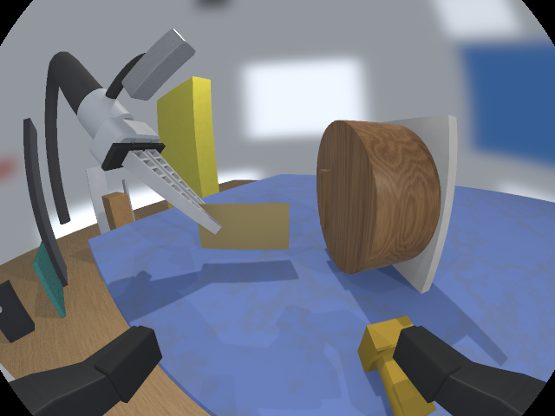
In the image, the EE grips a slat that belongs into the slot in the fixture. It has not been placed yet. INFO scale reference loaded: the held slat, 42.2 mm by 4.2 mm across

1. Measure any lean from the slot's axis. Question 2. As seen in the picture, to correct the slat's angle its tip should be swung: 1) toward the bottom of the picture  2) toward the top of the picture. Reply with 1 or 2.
2
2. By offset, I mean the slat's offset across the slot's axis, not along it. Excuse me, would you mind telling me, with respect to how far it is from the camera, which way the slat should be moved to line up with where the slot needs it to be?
Nearer the camera
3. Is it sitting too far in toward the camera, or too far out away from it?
Too far out away from it
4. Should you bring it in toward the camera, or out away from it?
In toward the camera
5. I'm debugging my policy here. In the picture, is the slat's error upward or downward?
Downward
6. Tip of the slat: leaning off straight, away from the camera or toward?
Toward
